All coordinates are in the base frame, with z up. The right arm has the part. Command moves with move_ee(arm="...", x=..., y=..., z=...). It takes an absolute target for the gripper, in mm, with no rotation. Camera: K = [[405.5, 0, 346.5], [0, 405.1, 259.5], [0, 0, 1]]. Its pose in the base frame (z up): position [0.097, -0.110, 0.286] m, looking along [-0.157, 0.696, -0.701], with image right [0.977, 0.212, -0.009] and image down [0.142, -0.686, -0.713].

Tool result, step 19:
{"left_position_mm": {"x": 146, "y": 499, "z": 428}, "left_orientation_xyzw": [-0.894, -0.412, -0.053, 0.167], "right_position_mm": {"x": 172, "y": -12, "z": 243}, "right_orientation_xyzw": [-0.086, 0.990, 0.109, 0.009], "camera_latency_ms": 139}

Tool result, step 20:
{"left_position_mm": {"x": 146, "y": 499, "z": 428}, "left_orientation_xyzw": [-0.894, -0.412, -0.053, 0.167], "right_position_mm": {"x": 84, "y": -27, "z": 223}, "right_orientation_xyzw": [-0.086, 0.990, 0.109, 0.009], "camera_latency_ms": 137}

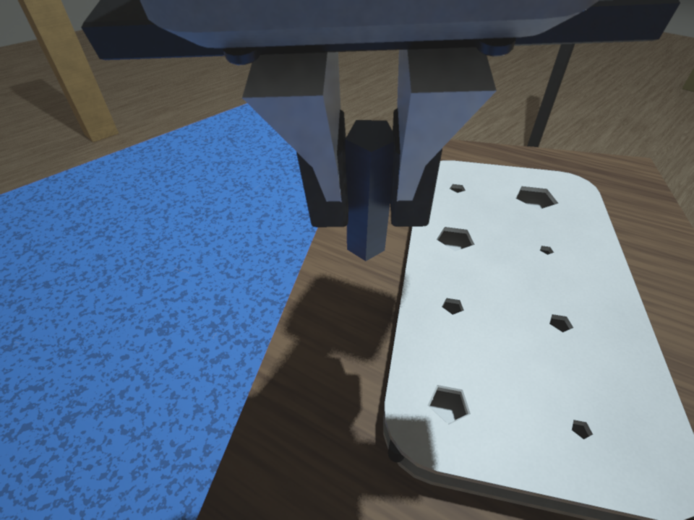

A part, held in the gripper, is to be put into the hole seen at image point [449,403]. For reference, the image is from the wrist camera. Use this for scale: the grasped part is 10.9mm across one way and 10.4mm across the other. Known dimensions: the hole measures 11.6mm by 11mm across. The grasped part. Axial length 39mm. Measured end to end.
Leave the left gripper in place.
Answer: move_ee(arm="left", x=146, y=499, z=428)
